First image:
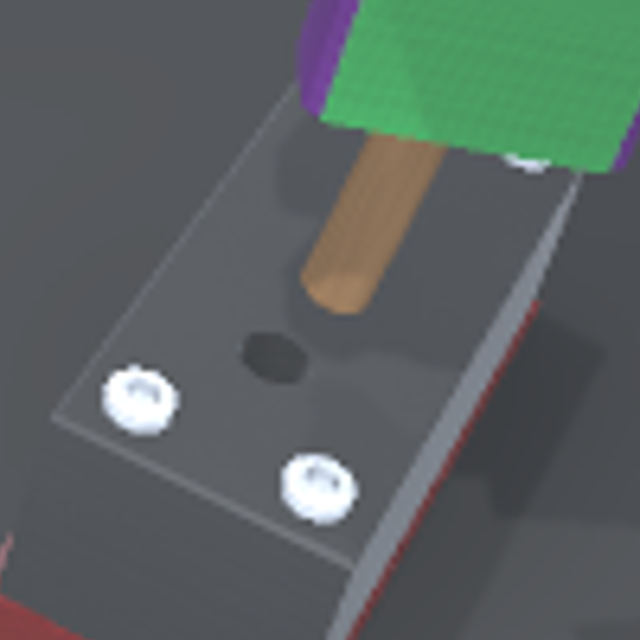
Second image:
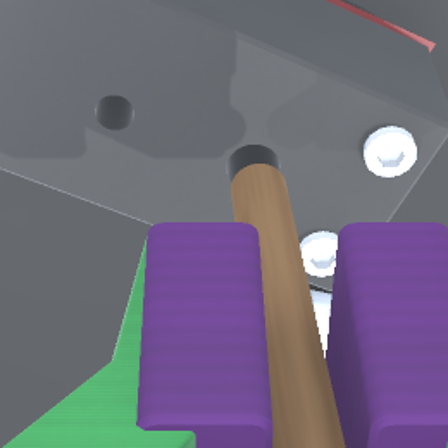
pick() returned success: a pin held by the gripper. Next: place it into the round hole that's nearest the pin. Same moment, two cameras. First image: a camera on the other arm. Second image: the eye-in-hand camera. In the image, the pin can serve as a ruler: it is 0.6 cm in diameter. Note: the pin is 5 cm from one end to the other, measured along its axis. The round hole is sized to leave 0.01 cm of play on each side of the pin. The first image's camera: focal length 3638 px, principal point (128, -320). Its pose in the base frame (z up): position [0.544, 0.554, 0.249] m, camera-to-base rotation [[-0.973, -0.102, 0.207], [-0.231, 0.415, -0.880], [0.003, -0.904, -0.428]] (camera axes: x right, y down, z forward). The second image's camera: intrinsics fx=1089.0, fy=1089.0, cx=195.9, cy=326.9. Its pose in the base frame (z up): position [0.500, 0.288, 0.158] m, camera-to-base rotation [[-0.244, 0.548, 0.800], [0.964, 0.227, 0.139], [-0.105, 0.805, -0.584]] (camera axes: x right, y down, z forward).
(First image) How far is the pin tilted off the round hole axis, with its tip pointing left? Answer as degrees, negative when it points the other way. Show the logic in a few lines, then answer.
Tip at (334, 289)
10 mm back along its center line: (377, 202)
If it were straight, that would be at (367, 197)
The difference has a component of 11.4 px right
At about 12.42 px/mm, that's 11.4 / 12.42 = 0.9 mm
Its back end leans asin(0.9 / 10) = 5° that way, so its tip points left
Answer: 5
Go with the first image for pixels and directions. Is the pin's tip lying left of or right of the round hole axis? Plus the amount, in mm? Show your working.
Tip at (334, 289), round hole at (274, 357)
Gap along the axis ≈ 8.4 mm
Pushed straight in, it lands at (308, 364)
Its miss has a component of 33.6 px right
Scale that way ≈ 12.04 px/mm
Offset = 33.6 / 12.04 = 2.8 mm
Answer: right, 2.8 mm
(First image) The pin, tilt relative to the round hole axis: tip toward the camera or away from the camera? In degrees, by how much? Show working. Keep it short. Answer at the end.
If it were straight, the pin would be seen about 52° from end-on
It's seen about 51° from end-on
Its back end leans 52 - 51 = 1° toward the camera, so its tip points away from the camera
Answer: away, 1°
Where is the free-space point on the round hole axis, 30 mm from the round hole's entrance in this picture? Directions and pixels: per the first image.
(372, 79)
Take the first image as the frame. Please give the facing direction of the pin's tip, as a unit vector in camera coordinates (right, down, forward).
[-0.32, 0.79, 0.53]
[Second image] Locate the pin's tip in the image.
(258, 187)
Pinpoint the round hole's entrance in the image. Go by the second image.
(253, 167)
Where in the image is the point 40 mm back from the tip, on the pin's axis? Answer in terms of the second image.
(302, 431)
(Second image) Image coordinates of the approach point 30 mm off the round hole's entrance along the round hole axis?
(265, 338)
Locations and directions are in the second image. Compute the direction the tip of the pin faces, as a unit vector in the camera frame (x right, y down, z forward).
[-0.04, -0.59, 0.81]
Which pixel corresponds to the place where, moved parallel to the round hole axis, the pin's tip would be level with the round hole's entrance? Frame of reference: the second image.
(254, 146)
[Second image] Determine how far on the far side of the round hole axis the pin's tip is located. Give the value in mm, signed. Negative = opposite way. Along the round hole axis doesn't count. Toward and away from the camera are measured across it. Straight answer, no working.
-2.9
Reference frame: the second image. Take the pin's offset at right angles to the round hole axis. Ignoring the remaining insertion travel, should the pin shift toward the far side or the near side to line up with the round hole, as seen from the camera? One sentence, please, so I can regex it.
It should shift toward the far side.
